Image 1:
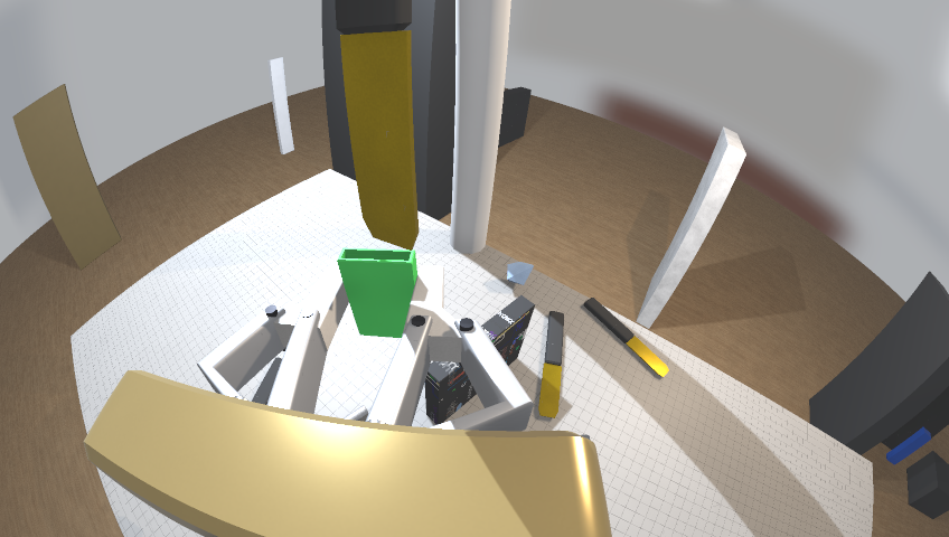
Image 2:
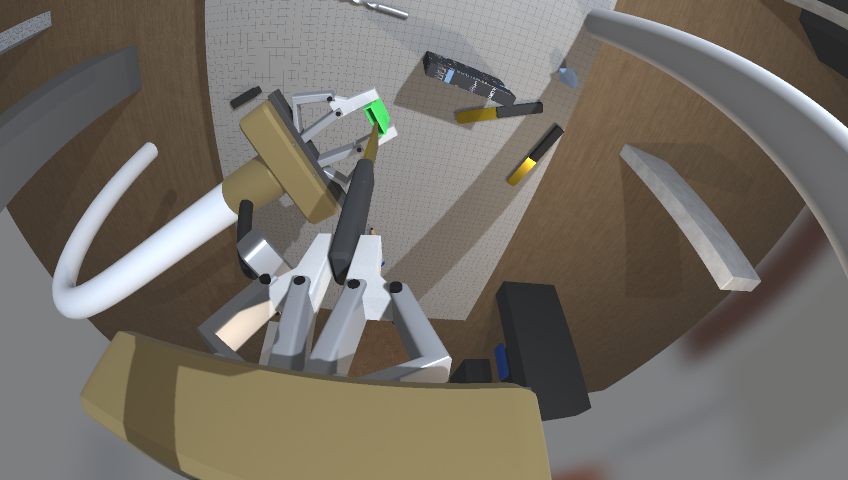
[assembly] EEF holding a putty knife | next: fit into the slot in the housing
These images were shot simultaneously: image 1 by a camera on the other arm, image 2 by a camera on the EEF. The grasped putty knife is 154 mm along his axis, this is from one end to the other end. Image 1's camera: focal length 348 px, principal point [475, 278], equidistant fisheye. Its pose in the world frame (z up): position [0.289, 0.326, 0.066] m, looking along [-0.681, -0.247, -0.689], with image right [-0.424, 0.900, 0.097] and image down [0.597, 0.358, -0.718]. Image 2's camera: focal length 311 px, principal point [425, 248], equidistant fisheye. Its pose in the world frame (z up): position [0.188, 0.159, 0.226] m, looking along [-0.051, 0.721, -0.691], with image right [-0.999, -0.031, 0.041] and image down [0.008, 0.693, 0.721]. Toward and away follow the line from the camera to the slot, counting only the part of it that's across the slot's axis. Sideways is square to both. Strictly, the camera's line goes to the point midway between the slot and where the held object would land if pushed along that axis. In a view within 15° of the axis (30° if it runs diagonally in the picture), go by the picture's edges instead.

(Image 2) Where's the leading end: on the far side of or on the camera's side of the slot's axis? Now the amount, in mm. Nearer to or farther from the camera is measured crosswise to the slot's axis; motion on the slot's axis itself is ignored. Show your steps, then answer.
Image 2: leading end at [377, 131], slot at [374, 121]
Image 1: leading end at [392, 243], slot at [375, 254]
Let g be the gap along the axis, d the offset away from image 2's camera, and s the offset to the right in image 2
s ≈ 4.7 mm
In image 2 it looks 6.5 mm out along the axis: 0.35 g + 0.93 d - 0.02 s = 6.5
In image 1 it looks 2.8 mm out along the axis: 0.79 g - 0.55 d + 0.28 s = 2.8
Solving: g = 5.4 mm, d = 5.1 mm
Answer: far side, 5.1 mm
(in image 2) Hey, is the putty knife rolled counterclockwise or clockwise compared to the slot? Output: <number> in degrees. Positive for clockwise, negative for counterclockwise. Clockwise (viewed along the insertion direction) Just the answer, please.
24
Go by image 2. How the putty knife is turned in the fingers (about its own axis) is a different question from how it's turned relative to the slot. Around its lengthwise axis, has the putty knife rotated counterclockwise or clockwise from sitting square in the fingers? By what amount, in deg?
0 degrees
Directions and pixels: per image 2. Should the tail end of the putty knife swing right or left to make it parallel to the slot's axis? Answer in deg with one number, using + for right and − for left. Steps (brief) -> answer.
Leading end at [377, 131]
50 mm back along its center line: [370, 158]
If it were straight, that would be at [370, 157]
The difference has a component of 0.0 px right
At about 1.46 px/mm, that's 0.0 / 1.46 = 0.0 mm
Its tail end leans asin(0.0 / 50) = 0° that way
Answer: 0
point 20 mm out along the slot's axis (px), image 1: [367, 207]
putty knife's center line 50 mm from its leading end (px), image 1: [377, 100]
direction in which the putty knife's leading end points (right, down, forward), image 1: [-0.04, 0.72, 0.69]
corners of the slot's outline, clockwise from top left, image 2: [364, 110], [370, 107], [384, 133], [378, 135]
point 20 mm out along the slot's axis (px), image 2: [371, 130]
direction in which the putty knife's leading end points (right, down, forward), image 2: [-0.02, -0.69, 0.73]
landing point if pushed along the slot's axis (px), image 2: [378, 128]
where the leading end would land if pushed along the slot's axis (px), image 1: [393, 255]
